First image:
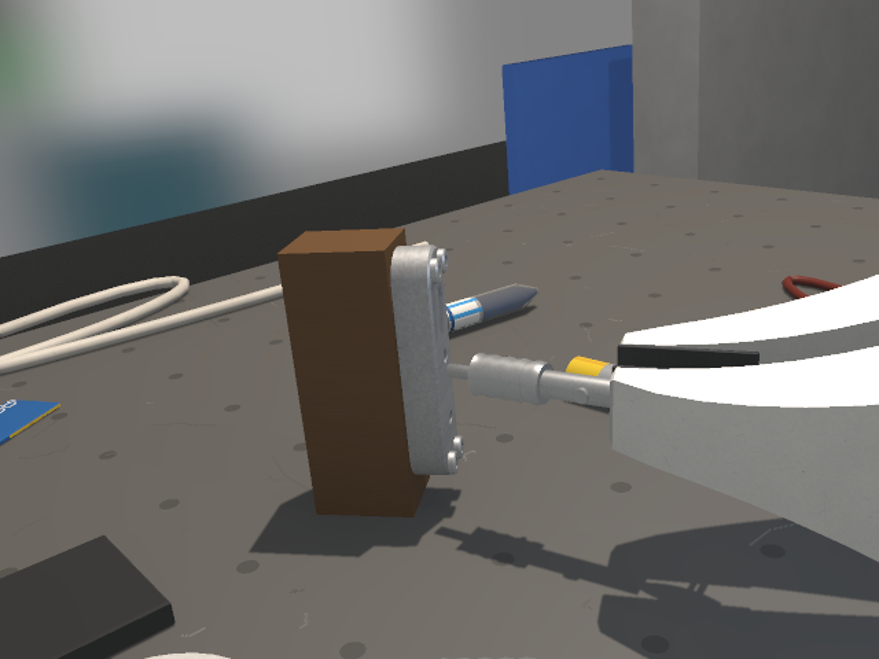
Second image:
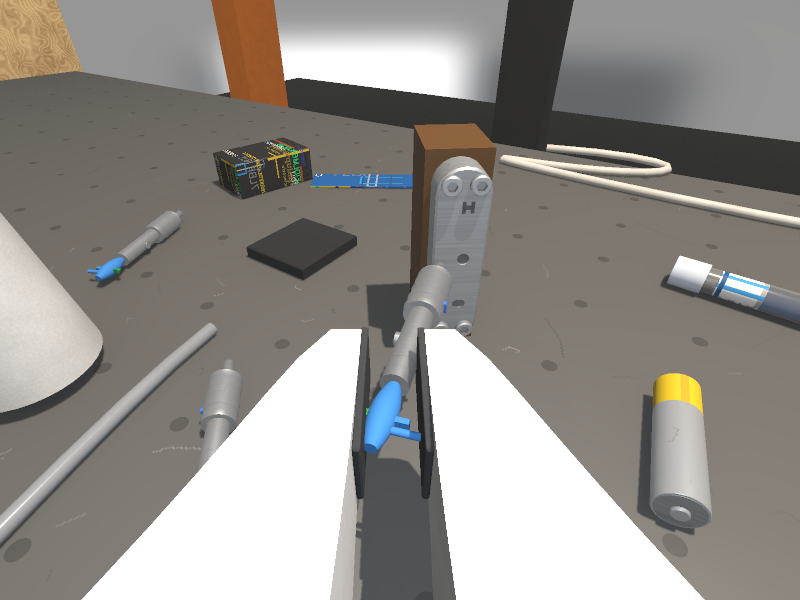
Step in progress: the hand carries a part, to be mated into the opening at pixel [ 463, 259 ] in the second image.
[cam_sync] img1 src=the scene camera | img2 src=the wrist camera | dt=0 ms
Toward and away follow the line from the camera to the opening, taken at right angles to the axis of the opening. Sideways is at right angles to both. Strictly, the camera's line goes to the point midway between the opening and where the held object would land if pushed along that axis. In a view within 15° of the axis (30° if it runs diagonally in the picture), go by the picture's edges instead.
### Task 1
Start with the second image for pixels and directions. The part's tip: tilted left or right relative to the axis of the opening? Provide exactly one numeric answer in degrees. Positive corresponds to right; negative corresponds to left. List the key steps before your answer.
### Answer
Tip at (440, 266)
50 mm back along its center line: (402, 363)
If it were straight, that would be at (473, 370)
The difference has a component of 63.3 px left
At about 3.92 px/mm, that's 63.3 / 3.92 = 16.1 mm
Its back end leans asin(16.1 / 50) = 19° that way, so its tip points right
Answer: 19
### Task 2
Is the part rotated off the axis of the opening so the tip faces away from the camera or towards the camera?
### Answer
Away
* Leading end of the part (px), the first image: (449, 370)
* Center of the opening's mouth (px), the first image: (445, 355)
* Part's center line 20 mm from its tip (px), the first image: (513, 379)
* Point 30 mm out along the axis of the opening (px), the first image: (550, 354)
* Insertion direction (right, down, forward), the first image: [-0.98, 0.01, 0.21]
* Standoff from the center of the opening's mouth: 2.7 mm
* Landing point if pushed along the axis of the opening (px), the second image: (438, 262)
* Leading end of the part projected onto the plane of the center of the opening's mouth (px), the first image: (439, 370)
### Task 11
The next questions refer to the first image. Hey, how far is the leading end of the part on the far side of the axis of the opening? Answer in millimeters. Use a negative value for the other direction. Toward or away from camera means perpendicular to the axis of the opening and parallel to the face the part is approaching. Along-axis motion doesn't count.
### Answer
-7.5
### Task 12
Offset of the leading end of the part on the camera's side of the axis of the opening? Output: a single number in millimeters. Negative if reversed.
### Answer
7.5
